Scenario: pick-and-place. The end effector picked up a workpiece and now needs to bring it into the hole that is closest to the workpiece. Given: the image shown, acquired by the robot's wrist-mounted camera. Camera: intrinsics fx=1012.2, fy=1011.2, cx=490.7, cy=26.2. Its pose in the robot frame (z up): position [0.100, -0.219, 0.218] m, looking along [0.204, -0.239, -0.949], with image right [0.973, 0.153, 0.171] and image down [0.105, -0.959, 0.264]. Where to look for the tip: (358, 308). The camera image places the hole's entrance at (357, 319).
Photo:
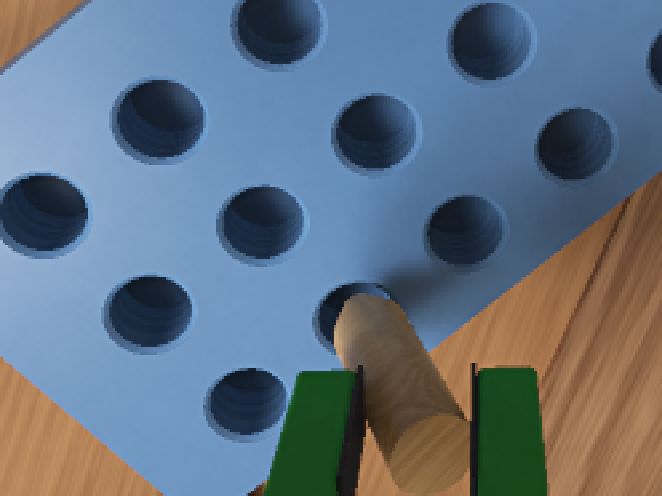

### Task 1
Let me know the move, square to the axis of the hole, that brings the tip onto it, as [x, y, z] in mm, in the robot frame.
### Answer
[0.0, -2.7, 0.0]
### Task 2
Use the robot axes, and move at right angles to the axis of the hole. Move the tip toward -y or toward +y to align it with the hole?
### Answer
-y
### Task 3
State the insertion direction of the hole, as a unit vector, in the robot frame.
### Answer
[0.00, 0.00, -1.00]
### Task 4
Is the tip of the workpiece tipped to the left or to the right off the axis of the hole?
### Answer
left
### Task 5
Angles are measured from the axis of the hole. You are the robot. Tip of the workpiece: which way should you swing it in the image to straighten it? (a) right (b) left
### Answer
a
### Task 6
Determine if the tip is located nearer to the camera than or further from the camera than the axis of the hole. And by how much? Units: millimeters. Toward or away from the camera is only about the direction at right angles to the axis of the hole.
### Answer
2.7 mm nearer
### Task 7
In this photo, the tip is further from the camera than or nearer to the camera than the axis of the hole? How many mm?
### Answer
2.7 mm nearer
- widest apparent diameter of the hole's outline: 78 px
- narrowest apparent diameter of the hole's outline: 67 px
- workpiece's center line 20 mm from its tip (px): (390, 370)
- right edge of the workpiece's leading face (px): (374, 304)
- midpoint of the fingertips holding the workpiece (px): (418, 395)
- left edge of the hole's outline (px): (318, 324)
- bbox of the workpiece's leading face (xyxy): [342, 293, 374, 323]
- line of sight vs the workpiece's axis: 33.5°
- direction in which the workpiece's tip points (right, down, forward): [-0.37, -0.25, 0.89]
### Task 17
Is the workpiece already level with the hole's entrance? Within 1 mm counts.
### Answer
yes
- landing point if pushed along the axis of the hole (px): (358, 306)
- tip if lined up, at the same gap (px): (357, 322)
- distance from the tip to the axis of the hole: 2.7 mm
